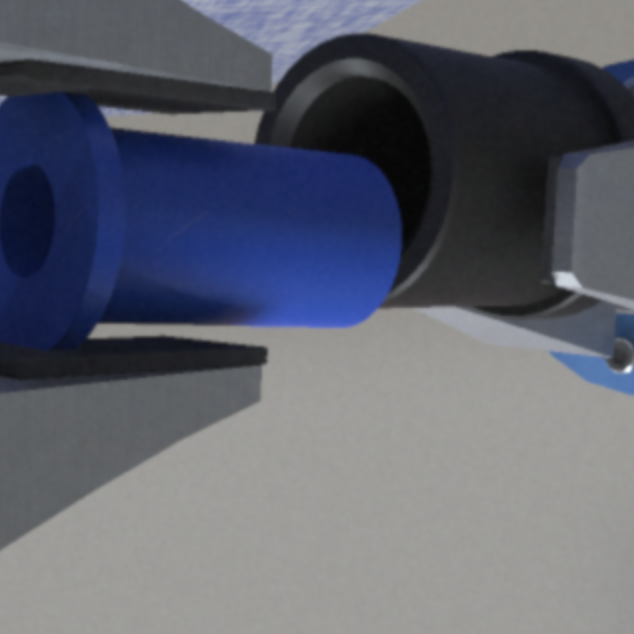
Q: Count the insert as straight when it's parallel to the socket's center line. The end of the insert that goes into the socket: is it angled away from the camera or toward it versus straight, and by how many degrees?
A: Toward the camera, 8.1°

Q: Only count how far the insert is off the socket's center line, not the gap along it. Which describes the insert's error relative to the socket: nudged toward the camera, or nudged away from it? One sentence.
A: It's nudged toward the camera.

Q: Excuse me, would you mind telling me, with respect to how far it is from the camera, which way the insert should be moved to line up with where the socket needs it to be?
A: Farther from the camera

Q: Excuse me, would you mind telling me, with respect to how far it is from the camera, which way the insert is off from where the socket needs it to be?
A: Too near the camera

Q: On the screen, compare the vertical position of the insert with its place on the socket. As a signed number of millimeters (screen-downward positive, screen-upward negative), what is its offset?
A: +6 mm
